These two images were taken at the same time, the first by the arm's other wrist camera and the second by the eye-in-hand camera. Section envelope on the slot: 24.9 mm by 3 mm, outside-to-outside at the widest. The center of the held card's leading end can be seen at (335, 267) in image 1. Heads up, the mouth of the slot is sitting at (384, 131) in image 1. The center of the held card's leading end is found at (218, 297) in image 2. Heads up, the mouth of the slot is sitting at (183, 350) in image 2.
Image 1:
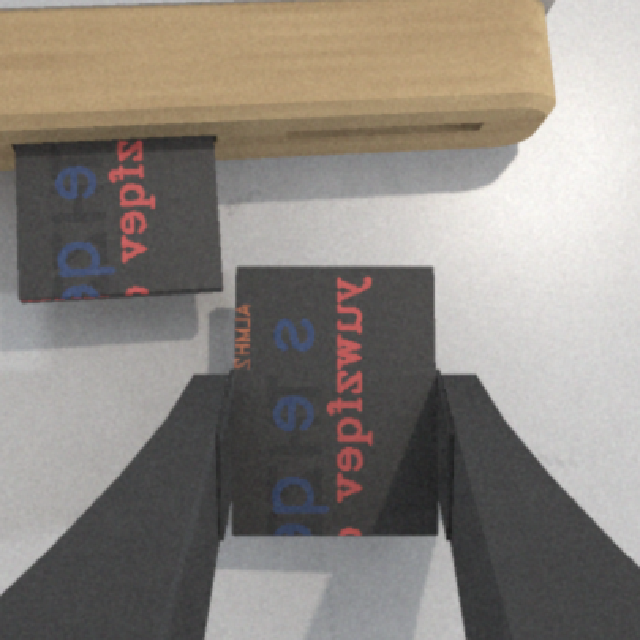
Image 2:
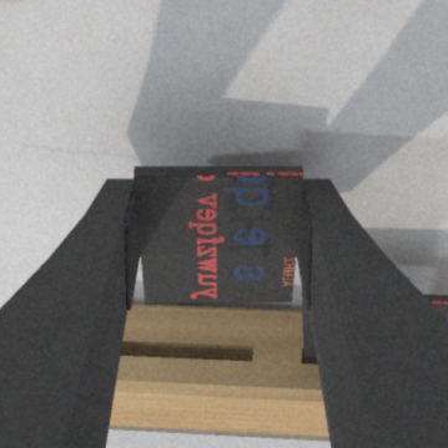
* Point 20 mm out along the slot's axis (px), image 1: (399, 286)
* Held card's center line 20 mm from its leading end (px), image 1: (335, 432)
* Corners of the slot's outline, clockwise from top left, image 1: (286, 131), (484, 122), (479, 130), (285, 139)
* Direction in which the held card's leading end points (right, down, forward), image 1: [0.00, -0.97, 0.22]
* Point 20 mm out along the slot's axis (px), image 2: (170, 287)
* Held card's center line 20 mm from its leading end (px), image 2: (218, 222)
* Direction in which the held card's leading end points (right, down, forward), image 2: [0.00, 0.71, 0.70]
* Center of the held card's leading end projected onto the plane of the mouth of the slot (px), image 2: (226, 351)
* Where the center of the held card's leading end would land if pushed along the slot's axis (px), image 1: (323, 134)

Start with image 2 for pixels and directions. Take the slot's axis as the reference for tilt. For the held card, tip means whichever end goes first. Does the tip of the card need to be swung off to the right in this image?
Yes.

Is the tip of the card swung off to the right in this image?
No.

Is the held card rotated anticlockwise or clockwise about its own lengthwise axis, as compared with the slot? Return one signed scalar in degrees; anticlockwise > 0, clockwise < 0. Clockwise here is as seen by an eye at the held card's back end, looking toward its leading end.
+5

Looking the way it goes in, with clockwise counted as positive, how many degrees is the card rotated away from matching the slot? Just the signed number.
-5

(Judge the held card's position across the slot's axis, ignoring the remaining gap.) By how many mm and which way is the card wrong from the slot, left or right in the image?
7.5 mm right

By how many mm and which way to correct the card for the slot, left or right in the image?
7.5 mm left

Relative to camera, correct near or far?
Far

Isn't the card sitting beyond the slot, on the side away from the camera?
No

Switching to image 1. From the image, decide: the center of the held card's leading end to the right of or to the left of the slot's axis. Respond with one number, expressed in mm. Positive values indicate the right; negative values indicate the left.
-7.6

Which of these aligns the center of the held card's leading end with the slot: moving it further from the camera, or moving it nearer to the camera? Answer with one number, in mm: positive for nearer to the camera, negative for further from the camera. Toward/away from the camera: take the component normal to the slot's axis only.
-0.8

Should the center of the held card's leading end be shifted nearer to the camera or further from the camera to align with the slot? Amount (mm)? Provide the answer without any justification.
Further, 0.8 mm
